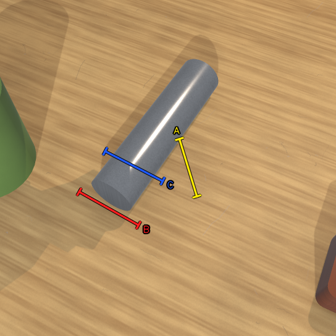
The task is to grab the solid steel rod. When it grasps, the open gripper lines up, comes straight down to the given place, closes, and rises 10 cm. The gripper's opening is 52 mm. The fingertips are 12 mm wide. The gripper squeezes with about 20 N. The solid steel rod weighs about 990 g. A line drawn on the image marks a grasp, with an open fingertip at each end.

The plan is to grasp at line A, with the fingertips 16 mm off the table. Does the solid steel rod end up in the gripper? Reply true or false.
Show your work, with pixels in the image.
Open fingertips: (179, 138) and (196, 196)
Way in: a finger hits the solid steel rod at (169, 117).
Answer: false
